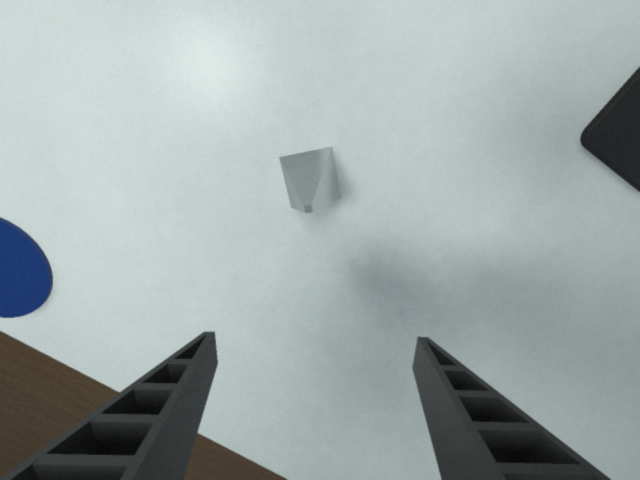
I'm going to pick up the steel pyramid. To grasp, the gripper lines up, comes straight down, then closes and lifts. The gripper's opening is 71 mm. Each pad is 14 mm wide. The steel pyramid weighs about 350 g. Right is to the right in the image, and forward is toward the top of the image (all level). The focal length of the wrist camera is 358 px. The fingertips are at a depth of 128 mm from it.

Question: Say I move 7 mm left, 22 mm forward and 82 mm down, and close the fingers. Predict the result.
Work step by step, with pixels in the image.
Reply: Open fingertips: [239, 214] and [369, 218]
Their height above the table: 83 mm
Way in: clear.
Between the pads: nothing. They close 7 mm short of it.
Answer: The fingers miss it, and close on air.

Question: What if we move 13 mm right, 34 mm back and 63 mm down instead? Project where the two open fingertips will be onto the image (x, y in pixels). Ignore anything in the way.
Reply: [276, 321] and [403, 325]

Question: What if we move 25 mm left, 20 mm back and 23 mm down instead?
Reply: [177, 349] and [339, 353]

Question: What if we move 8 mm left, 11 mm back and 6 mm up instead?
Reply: [193, 385] and [394, 389]

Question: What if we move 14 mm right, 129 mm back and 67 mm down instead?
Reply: [285, 436] and [391, 438]
